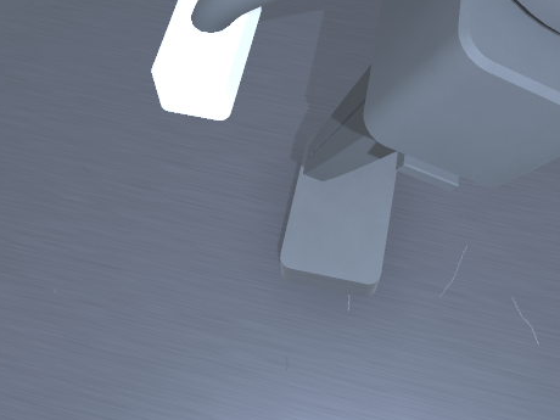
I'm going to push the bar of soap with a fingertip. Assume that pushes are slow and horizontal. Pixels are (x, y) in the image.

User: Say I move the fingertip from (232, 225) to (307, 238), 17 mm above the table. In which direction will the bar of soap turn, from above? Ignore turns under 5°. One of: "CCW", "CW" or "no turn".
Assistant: CCW

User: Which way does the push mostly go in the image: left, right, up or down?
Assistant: right
